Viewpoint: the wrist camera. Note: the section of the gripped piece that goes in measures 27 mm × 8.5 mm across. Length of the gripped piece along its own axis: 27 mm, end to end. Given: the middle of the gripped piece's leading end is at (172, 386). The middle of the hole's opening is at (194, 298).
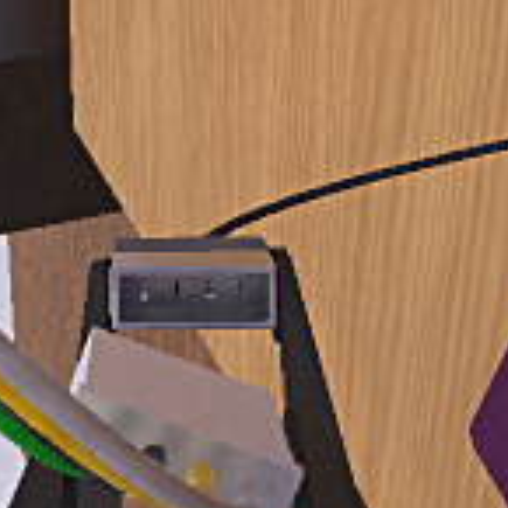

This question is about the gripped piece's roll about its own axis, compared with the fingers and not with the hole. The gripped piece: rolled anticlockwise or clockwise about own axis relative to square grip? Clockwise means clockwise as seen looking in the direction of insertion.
clockwise
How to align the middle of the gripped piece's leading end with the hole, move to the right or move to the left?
right
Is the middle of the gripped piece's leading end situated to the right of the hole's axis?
no
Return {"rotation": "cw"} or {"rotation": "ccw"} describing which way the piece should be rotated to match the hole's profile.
{"rotation": "ccw"}
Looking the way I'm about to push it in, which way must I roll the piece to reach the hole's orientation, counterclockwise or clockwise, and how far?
Counterclockwise, 22°.
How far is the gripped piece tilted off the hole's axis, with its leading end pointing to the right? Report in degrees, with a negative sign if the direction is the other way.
0
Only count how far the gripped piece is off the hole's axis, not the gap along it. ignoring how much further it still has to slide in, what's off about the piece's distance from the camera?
it's too close
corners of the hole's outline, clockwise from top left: (118, 275), (269, 273), (269, 321), (119, 323)
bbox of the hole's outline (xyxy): [118, 273, 269, 323]
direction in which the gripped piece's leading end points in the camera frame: [0.01, -0.07, 1.00]
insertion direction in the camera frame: [0.01, -0.07, 1.00]
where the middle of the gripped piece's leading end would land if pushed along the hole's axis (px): (166, 293)
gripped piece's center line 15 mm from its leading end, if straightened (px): (175, 427)
